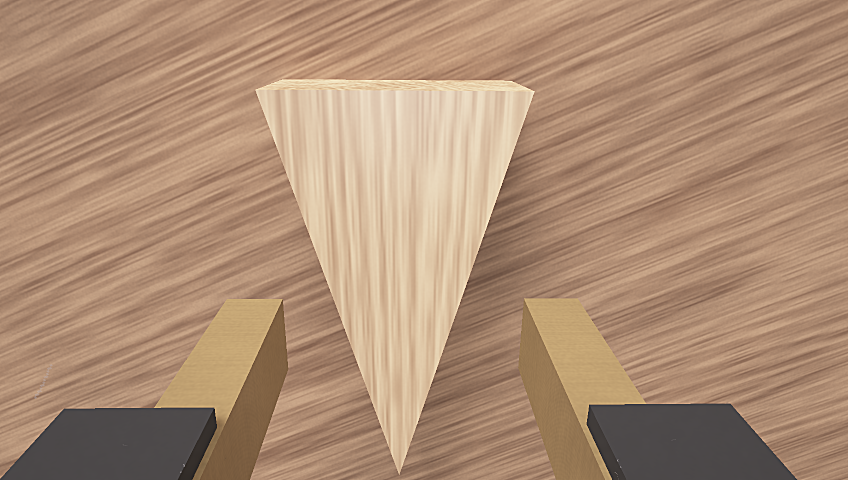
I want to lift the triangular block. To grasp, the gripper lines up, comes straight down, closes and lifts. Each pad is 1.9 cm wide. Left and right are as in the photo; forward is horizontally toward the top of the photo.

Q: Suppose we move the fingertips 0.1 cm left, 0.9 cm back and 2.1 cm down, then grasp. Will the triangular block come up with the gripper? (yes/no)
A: yes

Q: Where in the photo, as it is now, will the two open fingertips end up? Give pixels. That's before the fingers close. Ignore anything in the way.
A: [301, 321] and [501, 321]

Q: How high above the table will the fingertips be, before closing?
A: 2.0 cm

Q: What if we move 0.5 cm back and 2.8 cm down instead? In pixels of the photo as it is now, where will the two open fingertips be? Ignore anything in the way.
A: [308, 298] and [500, 298]

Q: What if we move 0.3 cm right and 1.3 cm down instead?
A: [307, 306] and [520, 306]

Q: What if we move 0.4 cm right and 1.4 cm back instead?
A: [307, 378] and [532, 377]
